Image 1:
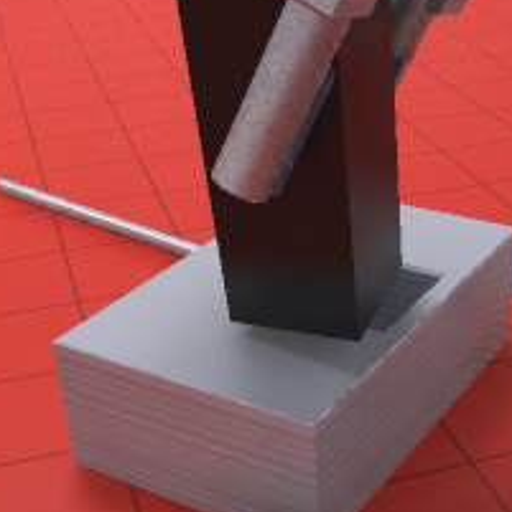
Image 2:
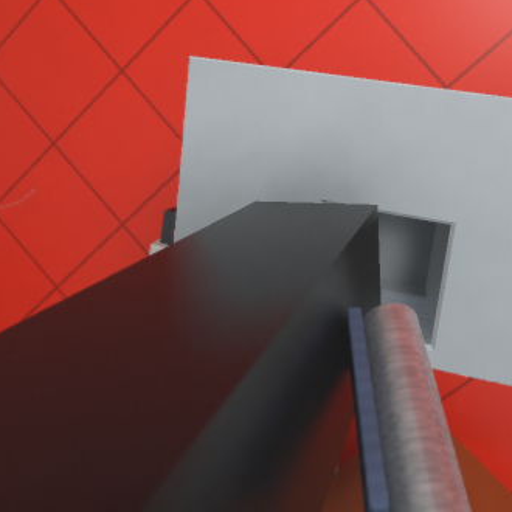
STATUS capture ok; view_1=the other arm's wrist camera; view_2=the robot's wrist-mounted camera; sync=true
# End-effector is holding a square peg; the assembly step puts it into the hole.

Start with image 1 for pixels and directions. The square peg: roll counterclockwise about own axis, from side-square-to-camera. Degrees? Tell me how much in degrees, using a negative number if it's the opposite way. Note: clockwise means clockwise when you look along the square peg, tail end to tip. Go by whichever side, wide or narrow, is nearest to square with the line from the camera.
-24.2
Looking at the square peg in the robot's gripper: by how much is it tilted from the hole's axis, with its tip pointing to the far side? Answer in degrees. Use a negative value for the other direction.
6.0
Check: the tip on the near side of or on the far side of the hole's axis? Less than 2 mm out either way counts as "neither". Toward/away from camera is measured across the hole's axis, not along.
near side
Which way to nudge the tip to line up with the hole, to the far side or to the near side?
far side
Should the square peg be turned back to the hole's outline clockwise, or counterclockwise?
clockwise
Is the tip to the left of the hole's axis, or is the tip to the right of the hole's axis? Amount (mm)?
9 mm left
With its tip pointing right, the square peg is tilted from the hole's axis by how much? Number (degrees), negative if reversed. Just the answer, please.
3.0
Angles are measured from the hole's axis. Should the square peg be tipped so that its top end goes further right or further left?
right
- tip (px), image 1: (318, 293)
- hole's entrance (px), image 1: (355, 286)
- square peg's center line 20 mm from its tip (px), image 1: (311, 222)
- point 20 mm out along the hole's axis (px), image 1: (354, 215)
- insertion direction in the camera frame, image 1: [0.02, 0.85, 0.52]
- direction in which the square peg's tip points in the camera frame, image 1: [0.08, 0.79, 0.61]
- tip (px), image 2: (317, 265)
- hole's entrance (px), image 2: (377, 275)
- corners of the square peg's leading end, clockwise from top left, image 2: (255, 201), (377, 204), (382, 333), (262, 319)
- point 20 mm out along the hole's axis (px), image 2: (370, 313)
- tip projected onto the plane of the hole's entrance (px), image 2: (320, 258)
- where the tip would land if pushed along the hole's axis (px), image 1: (319, 310)
